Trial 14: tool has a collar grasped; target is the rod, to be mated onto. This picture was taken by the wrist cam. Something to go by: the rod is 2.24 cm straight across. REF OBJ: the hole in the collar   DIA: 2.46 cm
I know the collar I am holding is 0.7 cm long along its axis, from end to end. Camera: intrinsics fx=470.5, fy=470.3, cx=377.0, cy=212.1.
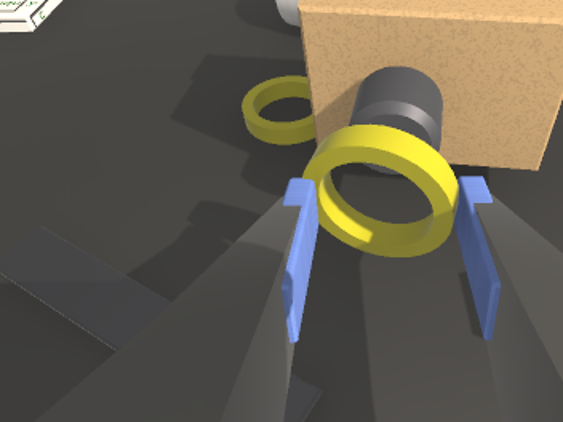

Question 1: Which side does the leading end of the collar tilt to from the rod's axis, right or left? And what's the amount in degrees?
9 degrees right

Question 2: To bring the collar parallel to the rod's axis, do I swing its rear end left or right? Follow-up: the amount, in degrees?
9 degrees right

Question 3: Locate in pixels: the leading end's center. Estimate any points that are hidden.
(384, 185)

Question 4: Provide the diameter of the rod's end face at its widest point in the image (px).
78

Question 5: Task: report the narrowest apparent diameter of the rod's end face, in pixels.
59

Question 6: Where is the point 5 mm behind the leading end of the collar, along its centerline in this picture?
(377, 201)

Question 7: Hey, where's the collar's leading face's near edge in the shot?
(392, 126)

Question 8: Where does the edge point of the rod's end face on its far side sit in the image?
(388, 173)

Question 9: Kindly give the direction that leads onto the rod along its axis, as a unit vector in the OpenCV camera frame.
[0.12, -0.75, 0.65]

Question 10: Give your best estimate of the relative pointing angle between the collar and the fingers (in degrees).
23

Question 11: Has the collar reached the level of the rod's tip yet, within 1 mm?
no

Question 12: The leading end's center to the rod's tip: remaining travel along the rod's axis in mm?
14 mm

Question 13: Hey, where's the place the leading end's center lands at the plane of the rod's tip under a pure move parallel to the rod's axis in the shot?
(390, 143)
